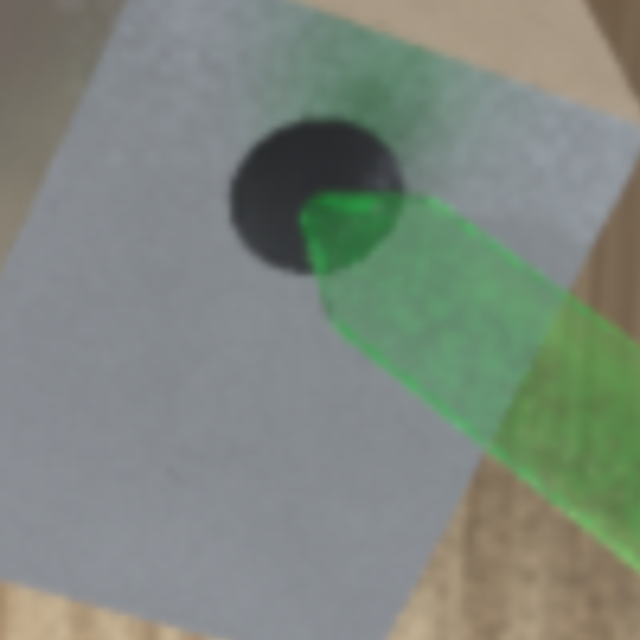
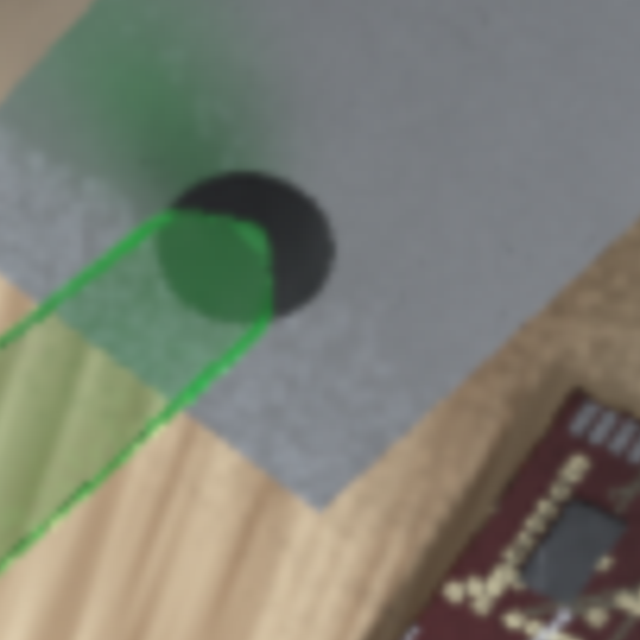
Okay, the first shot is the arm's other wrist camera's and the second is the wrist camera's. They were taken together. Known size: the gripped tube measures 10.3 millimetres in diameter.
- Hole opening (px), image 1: (317, 197)
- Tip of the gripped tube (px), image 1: (318, 213)
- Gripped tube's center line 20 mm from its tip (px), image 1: (485, 339)
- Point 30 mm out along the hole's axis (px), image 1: (393, 429)
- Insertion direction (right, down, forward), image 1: [-0.28, -0.43, 0.86]
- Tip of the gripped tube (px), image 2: (248, 241)
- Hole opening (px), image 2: (244, 248)
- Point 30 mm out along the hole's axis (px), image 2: (243, 471)
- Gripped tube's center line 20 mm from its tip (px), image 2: (127, 343)
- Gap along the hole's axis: 0.6 mm
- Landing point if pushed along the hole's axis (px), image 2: (248, 237)
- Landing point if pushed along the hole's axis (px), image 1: (317, 209)
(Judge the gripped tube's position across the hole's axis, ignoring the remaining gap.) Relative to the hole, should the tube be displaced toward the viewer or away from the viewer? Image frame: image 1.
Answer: Toward the viewer
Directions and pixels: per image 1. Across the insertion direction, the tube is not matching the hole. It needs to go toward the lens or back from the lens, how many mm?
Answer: Toward the lens, 0.9 mm.
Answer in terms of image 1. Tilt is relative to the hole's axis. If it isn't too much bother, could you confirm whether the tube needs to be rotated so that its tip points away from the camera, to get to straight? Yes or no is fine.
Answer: Yes
